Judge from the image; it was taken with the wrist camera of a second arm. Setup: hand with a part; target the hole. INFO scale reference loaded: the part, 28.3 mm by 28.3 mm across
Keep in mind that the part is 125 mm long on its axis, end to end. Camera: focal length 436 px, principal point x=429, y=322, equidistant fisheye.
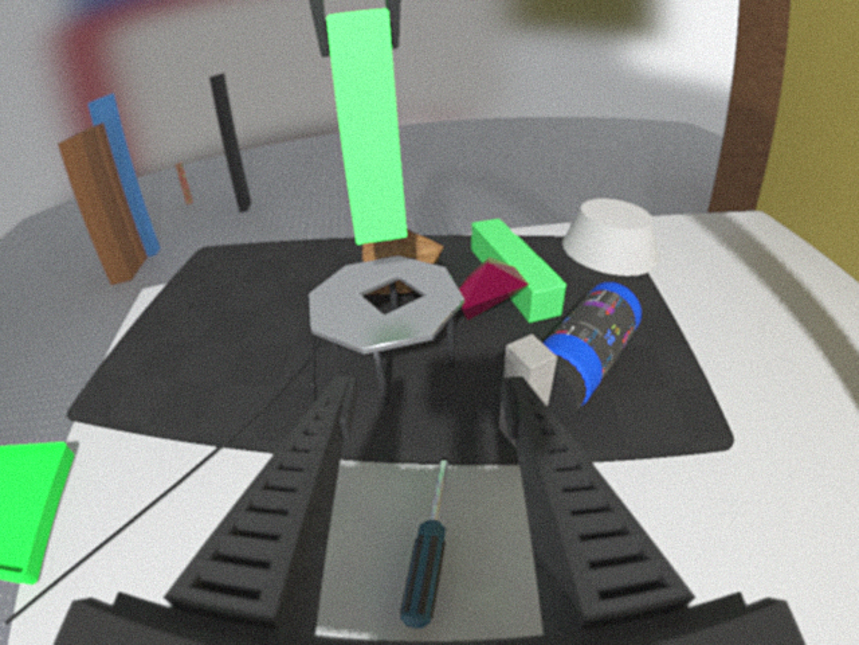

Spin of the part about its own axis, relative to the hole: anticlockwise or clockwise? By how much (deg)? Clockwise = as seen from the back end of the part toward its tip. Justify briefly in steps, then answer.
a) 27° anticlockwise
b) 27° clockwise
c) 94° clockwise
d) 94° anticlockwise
Across its tip, its midline runs from x=357, y=234 to x=401, y=227
Matched to the hole, that would run from x=360, y=238 to x=397, y=223
So it's rolled about 27° clockwise
So: b
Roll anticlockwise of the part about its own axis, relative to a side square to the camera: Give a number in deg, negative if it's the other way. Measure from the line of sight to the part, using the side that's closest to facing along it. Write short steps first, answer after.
Across its tip, its midline runs from x=357, y=234 to x=401, y=227
Square to the camera, that would run from x=357, y=233 to x=401, y=228
So it's rolled about 2° anticlockwise
So: 2
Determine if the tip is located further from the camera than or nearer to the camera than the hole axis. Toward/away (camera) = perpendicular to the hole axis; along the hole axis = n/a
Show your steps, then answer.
Tip at x=379, y=230, hole at x=391, y=292
Gap along the axis ≈ 40.3 mm
Pushed straight in, it lands at x=386, y=287
Its miss has a component of 5.9 px further from the camera
Scale that way ≈ 0.87 px/mm
Offset = 5.9 / 0.87 = 6.8 mm
So: further
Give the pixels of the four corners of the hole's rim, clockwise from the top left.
x=358, y=292, x=398, y=274, x=426, y=293, x=384, y=314
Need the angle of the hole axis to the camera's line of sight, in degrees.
56°
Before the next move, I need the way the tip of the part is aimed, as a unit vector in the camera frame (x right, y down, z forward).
[0.05, 0.77, 0.63]
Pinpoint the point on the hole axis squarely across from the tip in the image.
x=385, y=235
